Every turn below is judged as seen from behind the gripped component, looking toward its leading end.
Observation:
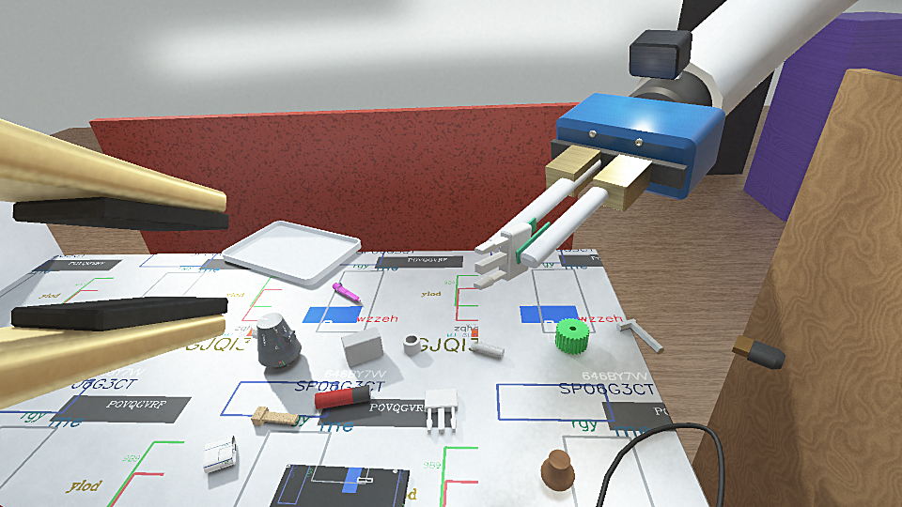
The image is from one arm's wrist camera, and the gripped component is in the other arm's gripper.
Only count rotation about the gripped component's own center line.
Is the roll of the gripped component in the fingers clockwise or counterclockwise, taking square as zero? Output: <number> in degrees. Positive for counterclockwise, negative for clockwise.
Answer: -3
